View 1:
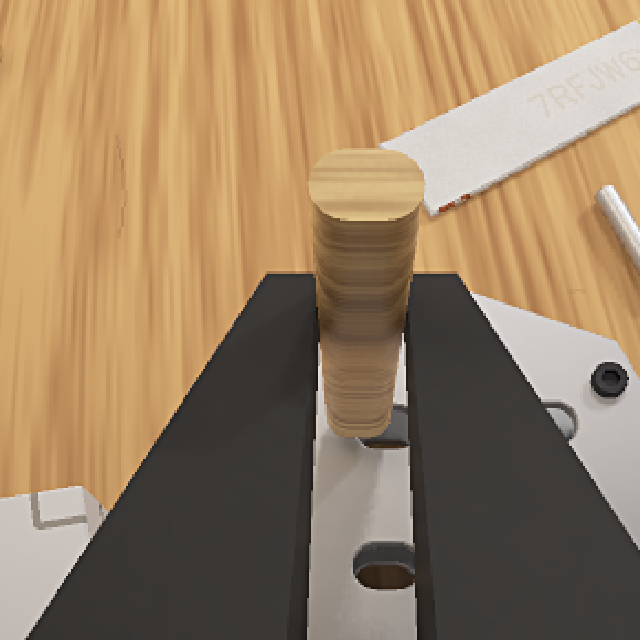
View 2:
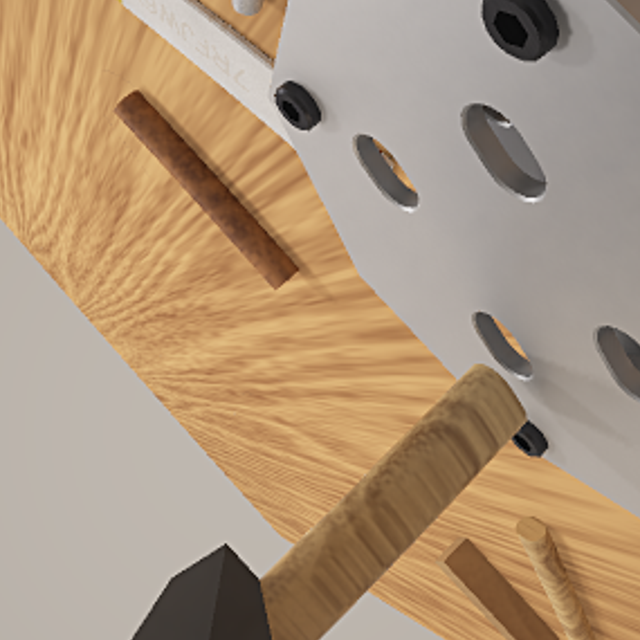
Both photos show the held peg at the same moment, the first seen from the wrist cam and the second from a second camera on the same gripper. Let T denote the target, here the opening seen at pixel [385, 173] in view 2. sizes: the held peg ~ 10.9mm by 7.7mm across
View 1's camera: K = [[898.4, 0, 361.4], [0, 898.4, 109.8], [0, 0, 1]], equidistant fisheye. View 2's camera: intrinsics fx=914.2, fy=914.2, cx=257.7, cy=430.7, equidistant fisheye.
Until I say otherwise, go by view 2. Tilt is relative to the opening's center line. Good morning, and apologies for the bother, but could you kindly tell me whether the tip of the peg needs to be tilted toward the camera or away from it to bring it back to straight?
Toward
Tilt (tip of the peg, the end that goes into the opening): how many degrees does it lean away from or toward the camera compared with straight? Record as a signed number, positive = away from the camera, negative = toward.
4°
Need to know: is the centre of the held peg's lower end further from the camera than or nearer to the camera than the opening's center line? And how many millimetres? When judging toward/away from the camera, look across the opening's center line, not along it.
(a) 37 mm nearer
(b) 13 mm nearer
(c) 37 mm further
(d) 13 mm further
d
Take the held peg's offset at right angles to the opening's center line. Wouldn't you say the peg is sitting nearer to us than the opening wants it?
No
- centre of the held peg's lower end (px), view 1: (358, 416)
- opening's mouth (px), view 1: (546, 423)
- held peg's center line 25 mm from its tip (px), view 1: (359, 369)
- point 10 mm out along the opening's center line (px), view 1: (557, 403)
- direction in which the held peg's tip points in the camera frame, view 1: [-0.01, 0.58, 0.81]
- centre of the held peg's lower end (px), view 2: (498, 394)
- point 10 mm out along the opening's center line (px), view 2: (327, 222)
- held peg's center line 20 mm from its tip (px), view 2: (399, 498)
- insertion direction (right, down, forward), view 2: [0.73, -0.67, 0.15]
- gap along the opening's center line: 4 mm
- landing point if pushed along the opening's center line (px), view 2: (518, 374)
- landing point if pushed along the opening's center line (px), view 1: (358, 424)
